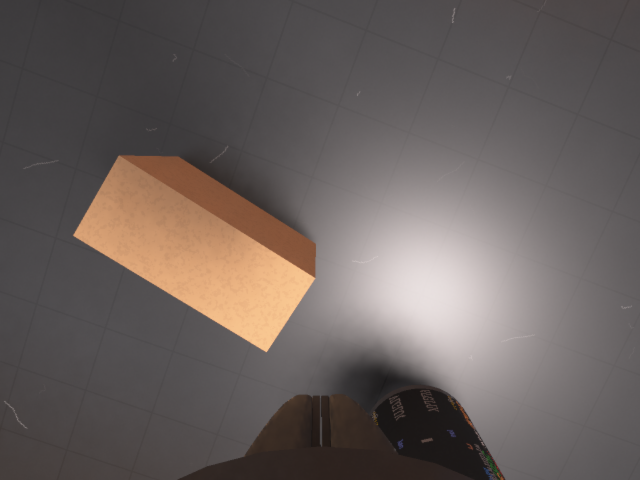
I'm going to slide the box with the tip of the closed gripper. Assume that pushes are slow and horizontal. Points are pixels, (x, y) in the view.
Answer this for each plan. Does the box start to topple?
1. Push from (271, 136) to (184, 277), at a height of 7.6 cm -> Yes
